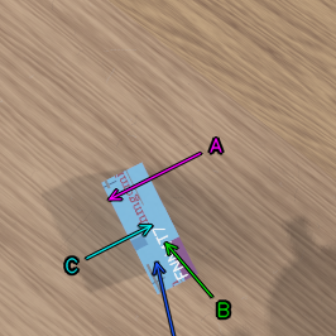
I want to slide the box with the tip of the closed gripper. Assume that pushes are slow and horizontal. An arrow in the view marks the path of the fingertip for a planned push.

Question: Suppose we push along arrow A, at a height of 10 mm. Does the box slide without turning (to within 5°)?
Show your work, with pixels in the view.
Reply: The push goes from (200, 153) to (109, 199).
In the view, it goes mostly left.
The center of mass is at (147, 222).
The push's line passes above the center of mass.
Pushing left, above the center of mass, turns it counterclockwise.
Answer: No.
